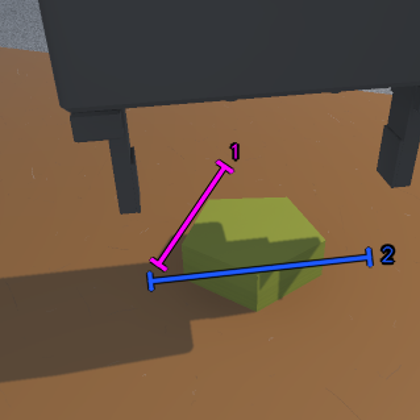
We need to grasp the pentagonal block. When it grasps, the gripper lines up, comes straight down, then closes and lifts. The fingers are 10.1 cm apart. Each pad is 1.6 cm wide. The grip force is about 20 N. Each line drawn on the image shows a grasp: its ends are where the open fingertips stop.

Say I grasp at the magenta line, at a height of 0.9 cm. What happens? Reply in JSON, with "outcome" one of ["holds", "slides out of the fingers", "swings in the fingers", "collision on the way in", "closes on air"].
{"outcome": "closes on air"}
